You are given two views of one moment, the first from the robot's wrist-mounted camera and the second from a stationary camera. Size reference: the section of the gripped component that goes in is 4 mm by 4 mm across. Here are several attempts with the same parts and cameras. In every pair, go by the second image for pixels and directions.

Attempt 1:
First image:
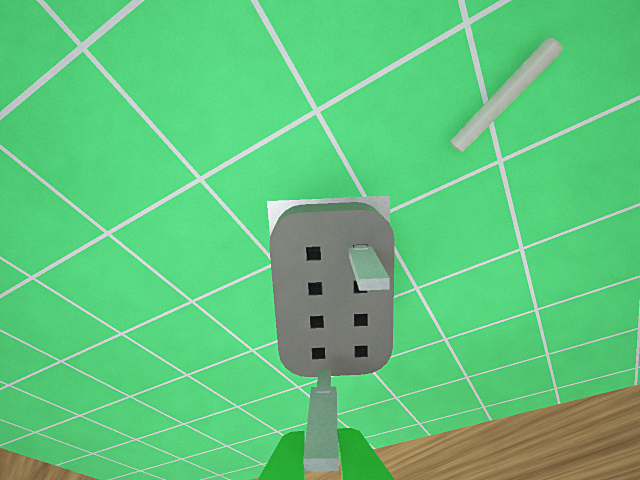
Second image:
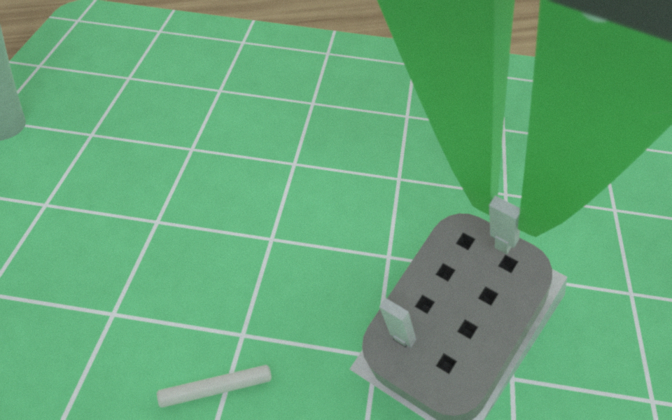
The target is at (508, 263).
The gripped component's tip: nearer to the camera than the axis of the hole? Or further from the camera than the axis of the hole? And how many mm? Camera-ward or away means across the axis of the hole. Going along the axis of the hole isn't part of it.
0.8 mm further
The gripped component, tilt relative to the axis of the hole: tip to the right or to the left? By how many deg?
1 deg right
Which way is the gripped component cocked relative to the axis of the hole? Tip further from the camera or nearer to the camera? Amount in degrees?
8 deg further
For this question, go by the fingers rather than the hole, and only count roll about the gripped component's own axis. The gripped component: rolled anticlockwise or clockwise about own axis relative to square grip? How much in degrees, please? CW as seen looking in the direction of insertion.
0 deg
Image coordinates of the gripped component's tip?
(504, 245)

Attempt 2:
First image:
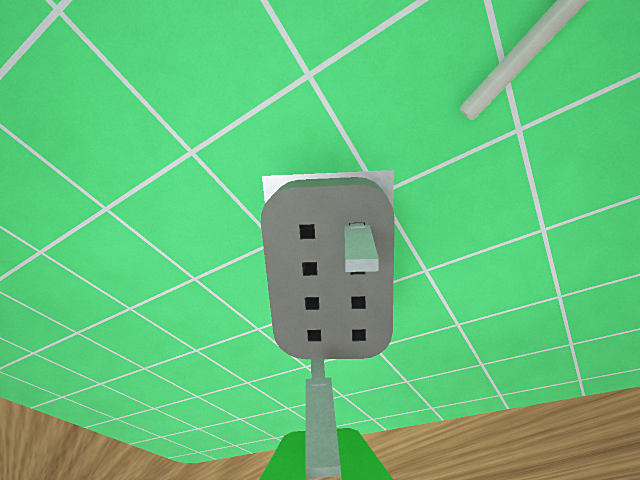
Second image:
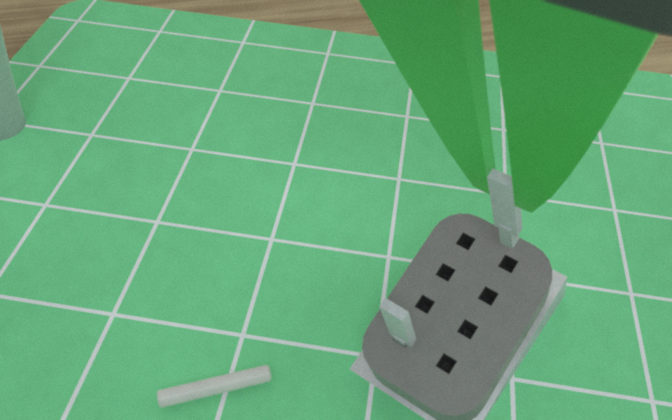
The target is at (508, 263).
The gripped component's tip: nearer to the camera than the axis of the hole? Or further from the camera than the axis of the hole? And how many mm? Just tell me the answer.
3.5 mm further
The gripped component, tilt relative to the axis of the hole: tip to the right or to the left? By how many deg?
5 deg right
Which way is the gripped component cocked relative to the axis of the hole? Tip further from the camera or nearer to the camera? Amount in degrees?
3 deg nearer
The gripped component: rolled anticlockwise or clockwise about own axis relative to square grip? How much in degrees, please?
0 deg
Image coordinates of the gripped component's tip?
(509, 240)

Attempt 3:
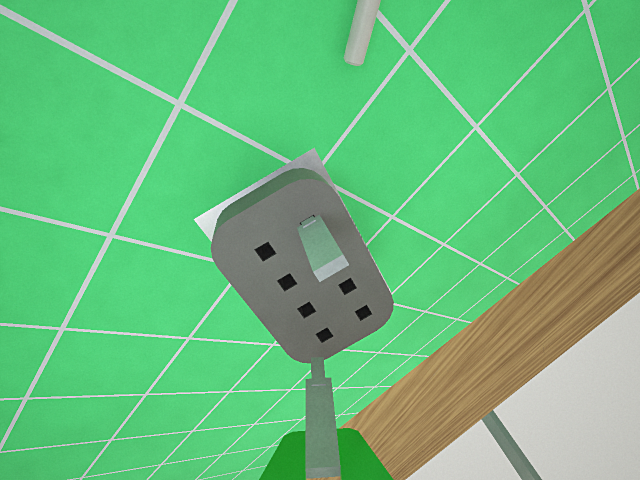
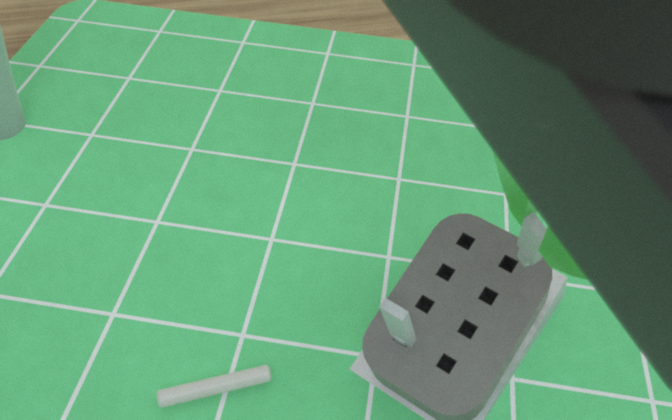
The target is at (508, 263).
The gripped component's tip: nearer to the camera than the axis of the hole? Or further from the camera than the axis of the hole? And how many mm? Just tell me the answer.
1.0 mm nearer
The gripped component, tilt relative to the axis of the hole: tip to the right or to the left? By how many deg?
2 deg left
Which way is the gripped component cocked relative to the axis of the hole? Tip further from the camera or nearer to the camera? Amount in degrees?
9 deg further
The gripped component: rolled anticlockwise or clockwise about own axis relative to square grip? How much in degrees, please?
0 deg
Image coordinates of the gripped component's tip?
(526, 258)

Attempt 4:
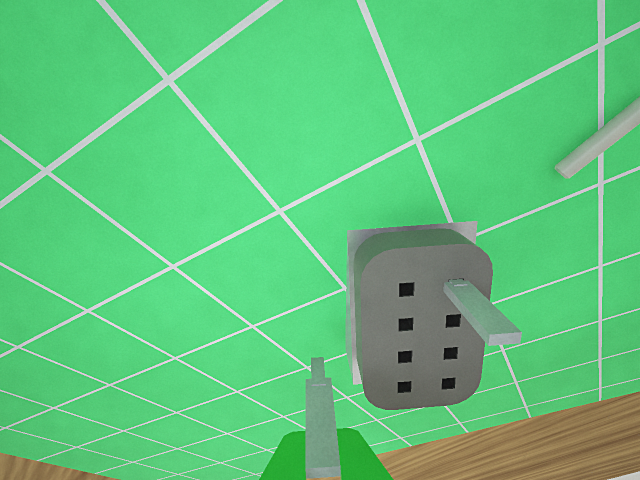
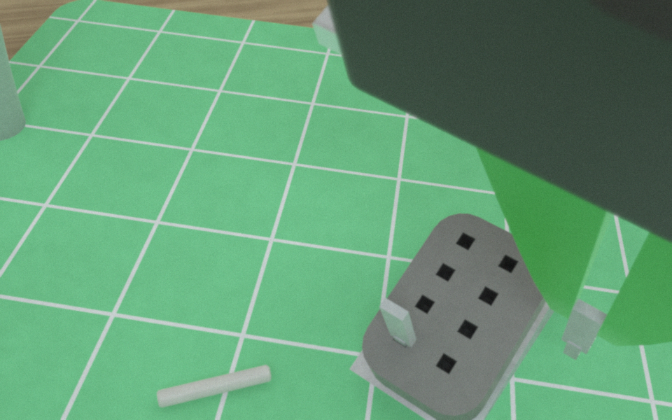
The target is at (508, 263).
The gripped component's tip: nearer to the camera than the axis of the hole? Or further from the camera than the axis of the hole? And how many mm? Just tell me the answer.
22.6 mm nearer
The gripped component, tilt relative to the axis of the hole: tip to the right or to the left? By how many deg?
0 deg
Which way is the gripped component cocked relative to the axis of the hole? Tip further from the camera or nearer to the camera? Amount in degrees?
0 deg
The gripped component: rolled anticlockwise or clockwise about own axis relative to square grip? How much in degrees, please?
0 deg
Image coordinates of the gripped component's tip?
(572, 350)

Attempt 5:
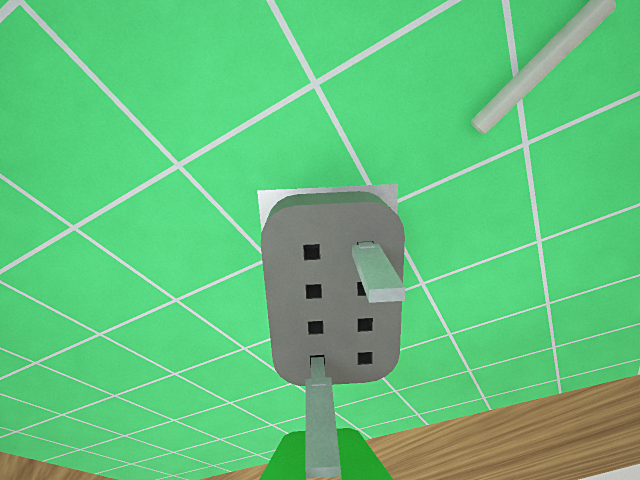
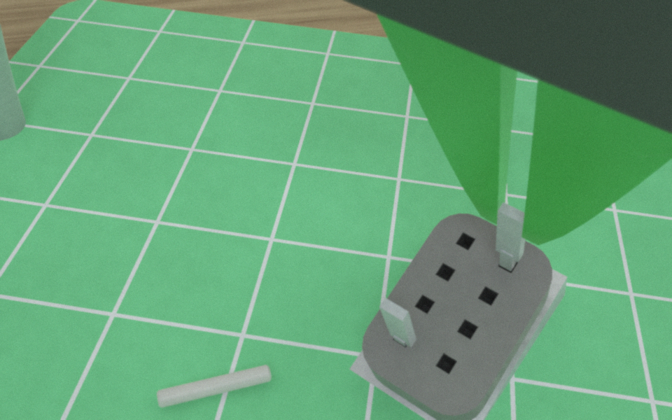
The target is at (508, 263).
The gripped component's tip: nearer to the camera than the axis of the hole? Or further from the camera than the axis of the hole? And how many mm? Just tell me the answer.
0.0 mm
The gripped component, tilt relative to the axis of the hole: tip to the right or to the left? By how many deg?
0 deg
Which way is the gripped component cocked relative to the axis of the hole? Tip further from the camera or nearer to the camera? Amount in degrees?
0 deg
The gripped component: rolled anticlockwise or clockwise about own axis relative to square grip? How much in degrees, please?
0 deg
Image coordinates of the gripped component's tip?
(508, 263)
